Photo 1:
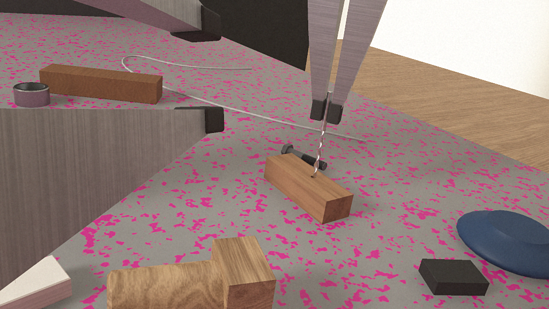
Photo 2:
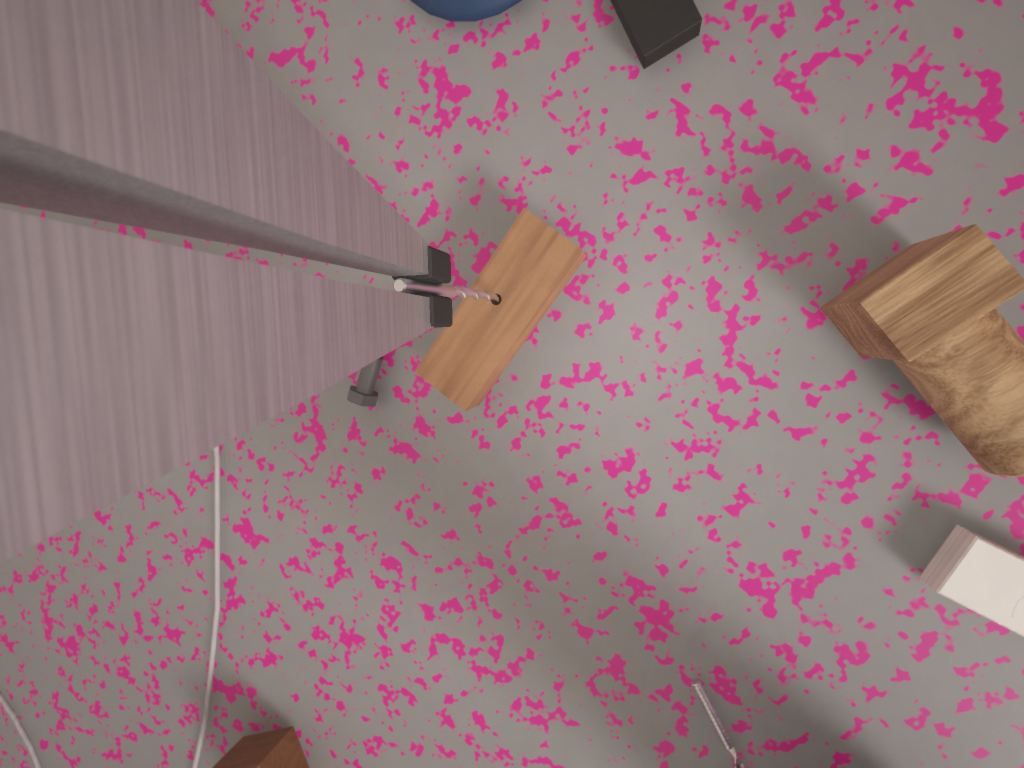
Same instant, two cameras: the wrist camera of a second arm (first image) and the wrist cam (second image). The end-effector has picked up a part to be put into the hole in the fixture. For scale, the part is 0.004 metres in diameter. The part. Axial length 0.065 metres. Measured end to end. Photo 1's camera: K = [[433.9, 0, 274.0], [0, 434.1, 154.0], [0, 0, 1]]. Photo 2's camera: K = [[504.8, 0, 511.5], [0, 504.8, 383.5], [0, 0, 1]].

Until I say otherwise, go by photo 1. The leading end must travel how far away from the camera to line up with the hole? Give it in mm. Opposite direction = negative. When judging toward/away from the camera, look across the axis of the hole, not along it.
0.4
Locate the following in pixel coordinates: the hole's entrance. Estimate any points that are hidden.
[313, 176]
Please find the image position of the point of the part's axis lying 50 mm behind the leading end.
[326, 112]
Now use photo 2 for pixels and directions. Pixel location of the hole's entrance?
[496, 299]
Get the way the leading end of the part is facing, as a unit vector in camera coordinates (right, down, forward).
[0.36, -0.11, 0.93]
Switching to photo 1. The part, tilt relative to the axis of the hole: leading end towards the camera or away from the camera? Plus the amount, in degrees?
towards, 6.6°
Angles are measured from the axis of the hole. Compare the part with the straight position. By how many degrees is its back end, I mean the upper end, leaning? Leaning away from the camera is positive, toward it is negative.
+6.6°
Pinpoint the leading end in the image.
[314, 175]
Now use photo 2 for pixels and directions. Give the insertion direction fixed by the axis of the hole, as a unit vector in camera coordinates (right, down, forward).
[0.25, -0.10, 0.96]
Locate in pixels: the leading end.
[495, 297]
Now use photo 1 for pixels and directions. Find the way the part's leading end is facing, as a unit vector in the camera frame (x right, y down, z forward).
[-0.15, 0.94, 0.29]
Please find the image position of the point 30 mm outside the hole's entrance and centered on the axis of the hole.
[320, 141]
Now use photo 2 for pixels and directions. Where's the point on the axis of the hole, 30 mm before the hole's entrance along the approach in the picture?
[470, 293]
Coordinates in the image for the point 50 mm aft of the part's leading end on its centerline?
[428, 289]
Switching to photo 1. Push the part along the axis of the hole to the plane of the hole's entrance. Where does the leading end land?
[314, 177]
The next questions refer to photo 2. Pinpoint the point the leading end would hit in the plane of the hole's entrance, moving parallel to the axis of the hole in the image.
[496, 297]
